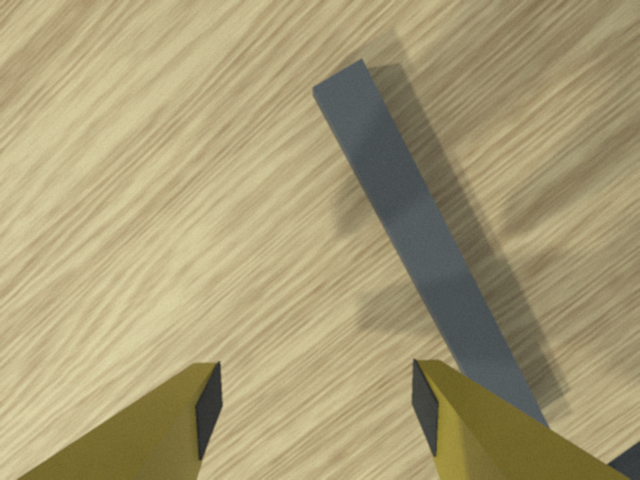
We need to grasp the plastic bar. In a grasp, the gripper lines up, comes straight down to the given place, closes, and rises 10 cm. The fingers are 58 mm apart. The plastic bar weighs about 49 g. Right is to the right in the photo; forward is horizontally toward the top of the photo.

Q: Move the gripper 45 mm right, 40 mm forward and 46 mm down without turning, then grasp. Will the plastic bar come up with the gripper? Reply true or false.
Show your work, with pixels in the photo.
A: Open fingertips: (356, 232) and (500, 230)
Their height above the table: 6 mm
Way in: clear.
The fingers overlap it by 11 mm from their tips.
Width at the pads: 29 mm
Once gripped, the pads press on it head-on.
Weight: about 49 g
Center of mass: (436, 271), 18 mm horizontally from the middle of where it's gripped
The pads can hold that.
Answer: true

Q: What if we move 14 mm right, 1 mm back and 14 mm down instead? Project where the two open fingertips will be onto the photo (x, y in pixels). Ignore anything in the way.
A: (273, 364) and (443, 362)

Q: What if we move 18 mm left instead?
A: (161, 384) and (352, 381)

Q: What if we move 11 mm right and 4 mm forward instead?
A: (258, 372) and (449, 369)

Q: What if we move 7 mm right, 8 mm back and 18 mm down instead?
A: (254, 378) and (419, 376)

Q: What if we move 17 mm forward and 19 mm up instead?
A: (201, 360) and (432, 357)

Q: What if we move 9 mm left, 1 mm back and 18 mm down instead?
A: (206, 359) and (372, 357)

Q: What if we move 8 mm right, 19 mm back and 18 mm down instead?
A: (257, 406) and (419, 403)
